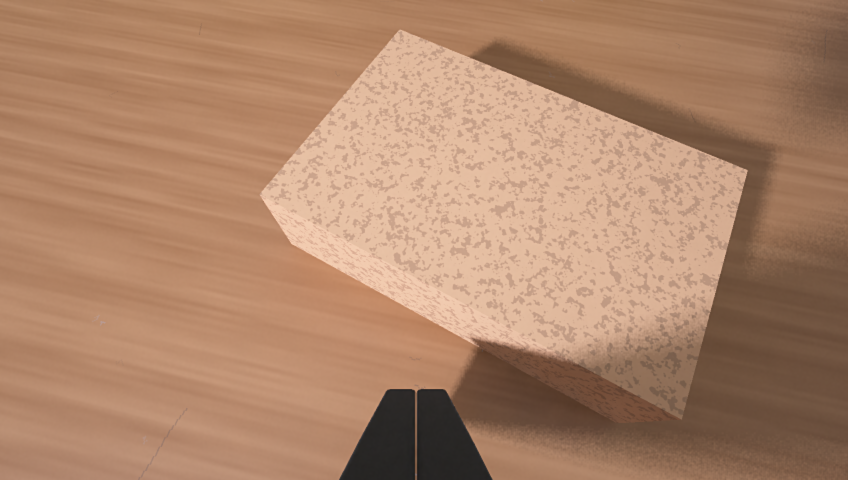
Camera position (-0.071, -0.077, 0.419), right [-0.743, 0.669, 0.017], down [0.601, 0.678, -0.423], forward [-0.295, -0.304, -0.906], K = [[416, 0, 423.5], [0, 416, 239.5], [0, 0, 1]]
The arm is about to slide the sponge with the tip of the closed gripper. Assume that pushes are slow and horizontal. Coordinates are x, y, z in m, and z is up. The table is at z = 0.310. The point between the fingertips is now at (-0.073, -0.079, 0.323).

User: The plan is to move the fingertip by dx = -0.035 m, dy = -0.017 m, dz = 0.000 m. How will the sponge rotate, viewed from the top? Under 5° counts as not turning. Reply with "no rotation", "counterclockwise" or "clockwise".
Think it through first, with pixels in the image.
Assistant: The push goes from (416, 420) to (477, 263).
In the image, it goes mostly up.
The center of mass is at (499, 210).
The push's line passes through the center of mass.
Pushing up, through the center of mass, slides it with almost no turn.
Answer: no rotation
